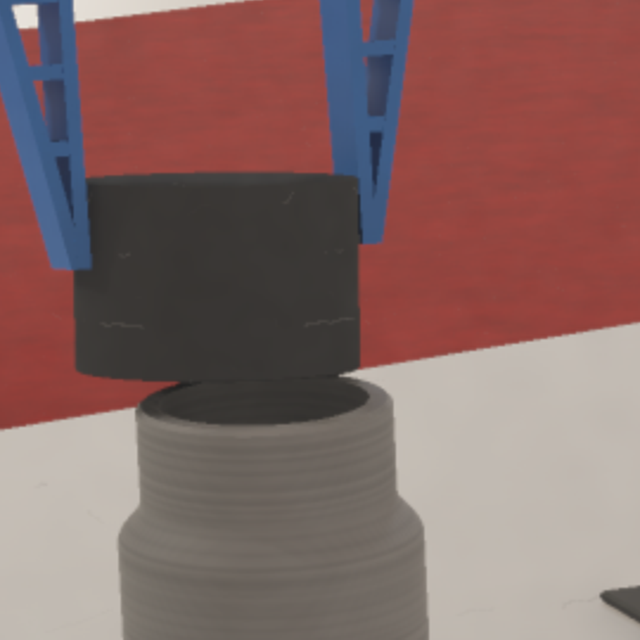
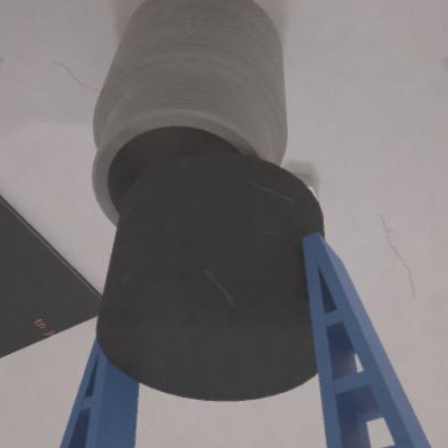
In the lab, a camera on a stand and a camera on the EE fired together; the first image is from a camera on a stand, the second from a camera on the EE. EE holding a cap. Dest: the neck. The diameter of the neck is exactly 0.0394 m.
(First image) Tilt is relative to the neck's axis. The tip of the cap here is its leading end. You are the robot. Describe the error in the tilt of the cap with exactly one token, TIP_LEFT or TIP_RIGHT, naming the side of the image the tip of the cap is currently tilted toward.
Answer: TIP_LEFT
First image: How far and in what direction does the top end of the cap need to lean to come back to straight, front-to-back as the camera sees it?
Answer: 7.7° toward the camera
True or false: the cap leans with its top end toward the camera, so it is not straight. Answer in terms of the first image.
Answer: False
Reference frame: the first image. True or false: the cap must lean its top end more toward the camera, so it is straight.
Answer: True
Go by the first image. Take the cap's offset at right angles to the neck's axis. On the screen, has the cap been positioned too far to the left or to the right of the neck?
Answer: It has been positioned too far to the left.
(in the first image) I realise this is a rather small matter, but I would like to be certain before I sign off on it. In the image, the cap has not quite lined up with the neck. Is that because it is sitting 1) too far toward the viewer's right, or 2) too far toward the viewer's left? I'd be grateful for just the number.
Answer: 2
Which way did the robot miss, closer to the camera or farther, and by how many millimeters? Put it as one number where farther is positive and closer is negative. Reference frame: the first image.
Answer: +9.2 mm
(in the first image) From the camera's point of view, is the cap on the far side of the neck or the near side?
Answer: The far side
